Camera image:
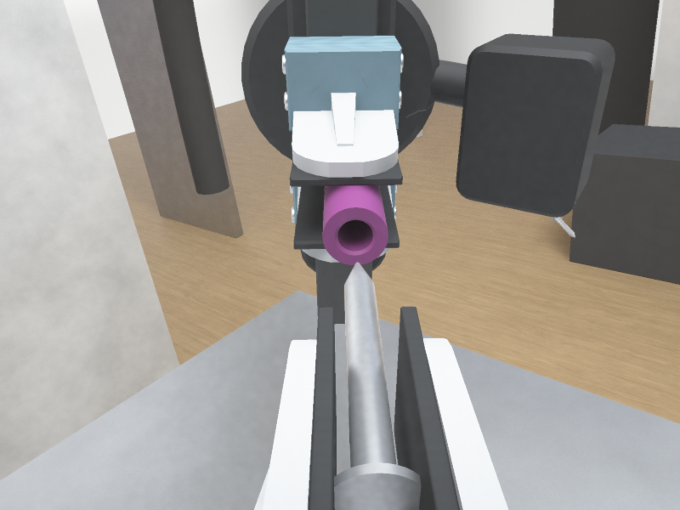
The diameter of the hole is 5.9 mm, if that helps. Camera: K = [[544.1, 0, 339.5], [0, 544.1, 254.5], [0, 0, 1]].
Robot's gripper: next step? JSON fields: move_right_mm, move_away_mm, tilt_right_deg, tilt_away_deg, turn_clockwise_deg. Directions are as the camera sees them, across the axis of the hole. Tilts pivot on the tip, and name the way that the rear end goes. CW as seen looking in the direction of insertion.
{"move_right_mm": 0.0, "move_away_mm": -0.1, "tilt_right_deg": 0, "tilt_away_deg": 0, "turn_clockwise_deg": 0}
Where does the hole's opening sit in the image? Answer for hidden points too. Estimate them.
(355, 237)
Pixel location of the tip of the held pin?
(357, 264)
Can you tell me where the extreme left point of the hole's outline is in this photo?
(337, 238)
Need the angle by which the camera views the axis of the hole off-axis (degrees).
28°
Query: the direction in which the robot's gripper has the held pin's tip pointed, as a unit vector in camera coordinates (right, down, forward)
[-0.01, -0.50, 0.86]
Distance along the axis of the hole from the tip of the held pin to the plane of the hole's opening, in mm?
8.4 mm
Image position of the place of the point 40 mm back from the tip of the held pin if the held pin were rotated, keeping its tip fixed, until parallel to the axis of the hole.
(374, 502)
